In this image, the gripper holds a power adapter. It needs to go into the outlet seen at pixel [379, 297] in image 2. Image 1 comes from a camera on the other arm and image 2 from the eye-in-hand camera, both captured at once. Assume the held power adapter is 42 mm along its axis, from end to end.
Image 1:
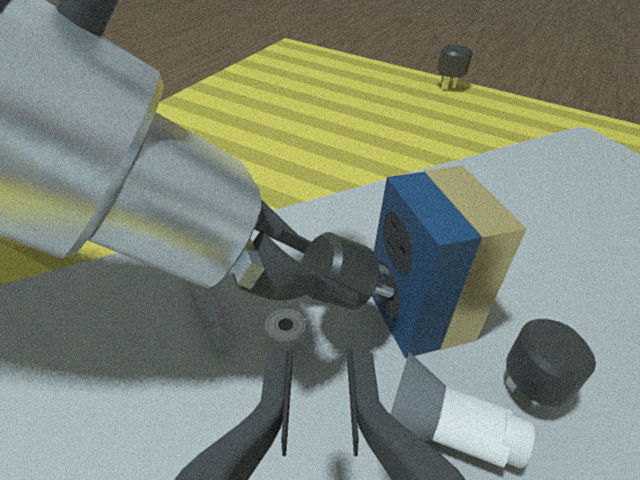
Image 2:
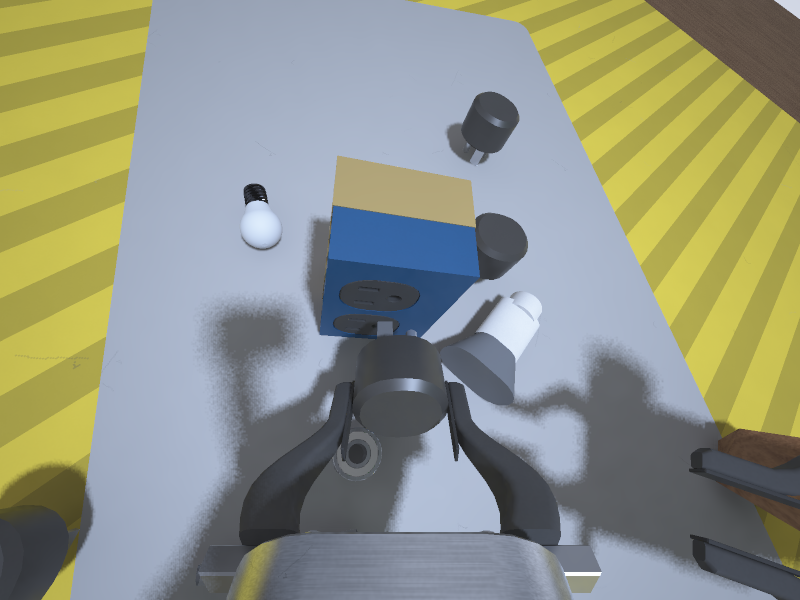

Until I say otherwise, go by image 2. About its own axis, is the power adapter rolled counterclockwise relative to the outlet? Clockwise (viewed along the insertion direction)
yes

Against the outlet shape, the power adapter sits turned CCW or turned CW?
CCW

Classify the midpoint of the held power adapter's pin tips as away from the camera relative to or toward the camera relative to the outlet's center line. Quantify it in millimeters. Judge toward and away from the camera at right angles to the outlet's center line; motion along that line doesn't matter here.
away, 19 mm

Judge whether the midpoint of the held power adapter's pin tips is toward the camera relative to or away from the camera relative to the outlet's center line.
away

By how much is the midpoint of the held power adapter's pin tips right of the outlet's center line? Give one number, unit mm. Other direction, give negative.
8

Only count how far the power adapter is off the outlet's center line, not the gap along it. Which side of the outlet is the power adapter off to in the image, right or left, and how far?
Right, 8 mm

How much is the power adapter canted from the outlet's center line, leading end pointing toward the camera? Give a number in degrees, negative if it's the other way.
-31

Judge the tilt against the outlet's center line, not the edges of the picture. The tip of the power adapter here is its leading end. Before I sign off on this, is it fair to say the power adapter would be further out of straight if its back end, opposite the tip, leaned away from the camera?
No
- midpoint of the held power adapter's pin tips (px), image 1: (385, 286)
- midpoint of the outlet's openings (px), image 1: (396, 243)
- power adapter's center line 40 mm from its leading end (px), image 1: (319, 264)
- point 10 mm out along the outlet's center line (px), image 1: (378, 247)
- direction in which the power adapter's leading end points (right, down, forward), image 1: [0.81, 0.30, 0.50]
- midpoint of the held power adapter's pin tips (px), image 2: (397, 333)
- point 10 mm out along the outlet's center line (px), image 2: (378, 321)
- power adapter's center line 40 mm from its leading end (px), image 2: (400, 410)
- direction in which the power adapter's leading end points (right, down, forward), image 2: [-0.03, -0.57, 0.82]
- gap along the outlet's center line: 9 mm
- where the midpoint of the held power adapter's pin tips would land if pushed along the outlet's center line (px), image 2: (397, 315)
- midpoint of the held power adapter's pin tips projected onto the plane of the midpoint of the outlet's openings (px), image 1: (401, 283)

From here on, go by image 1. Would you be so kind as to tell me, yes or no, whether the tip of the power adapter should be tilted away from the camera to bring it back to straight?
No

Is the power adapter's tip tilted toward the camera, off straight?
No.
